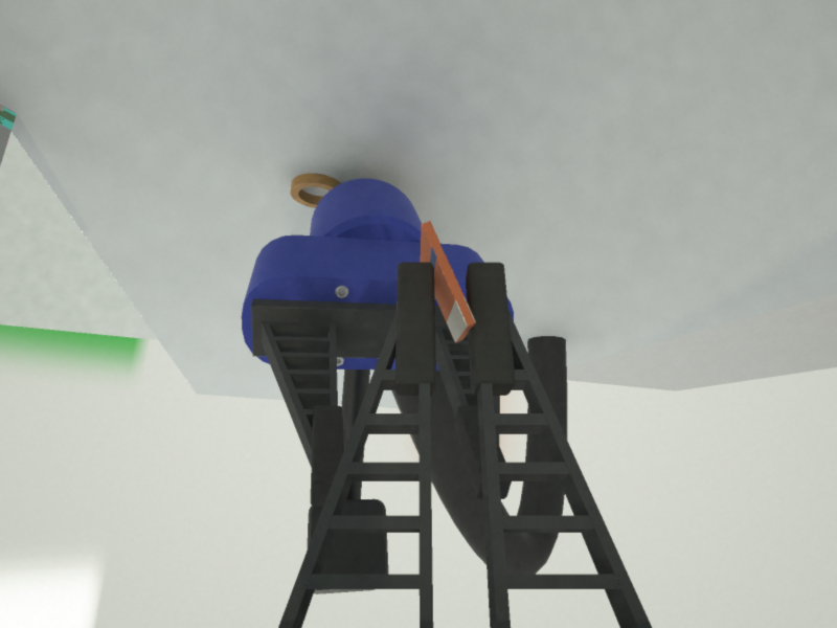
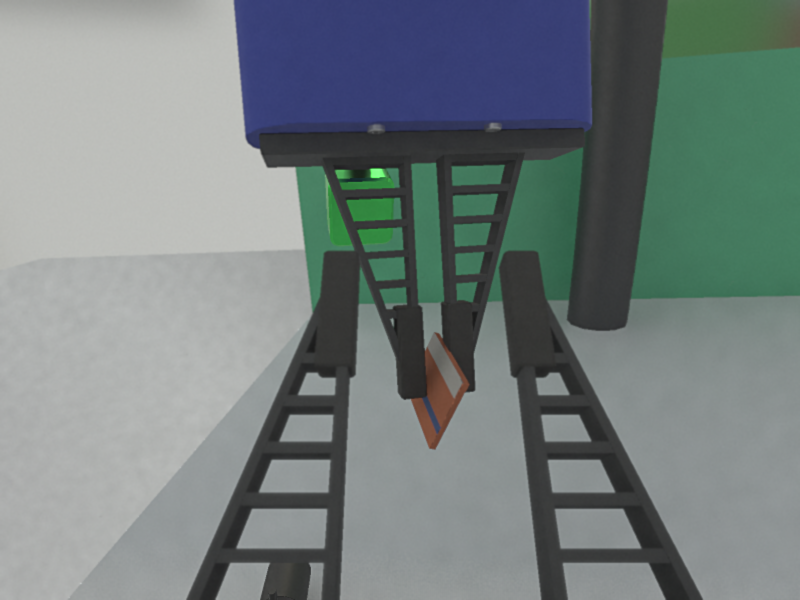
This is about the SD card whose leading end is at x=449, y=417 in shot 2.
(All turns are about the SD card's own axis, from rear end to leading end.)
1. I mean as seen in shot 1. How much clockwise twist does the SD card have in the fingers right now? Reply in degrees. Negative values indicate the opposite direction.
-23.0
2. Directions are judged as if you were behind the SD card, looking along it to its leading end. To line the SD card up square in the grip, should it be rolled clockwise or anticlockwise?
Clockwise
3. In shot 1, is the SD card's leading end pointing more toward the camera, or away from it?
Away
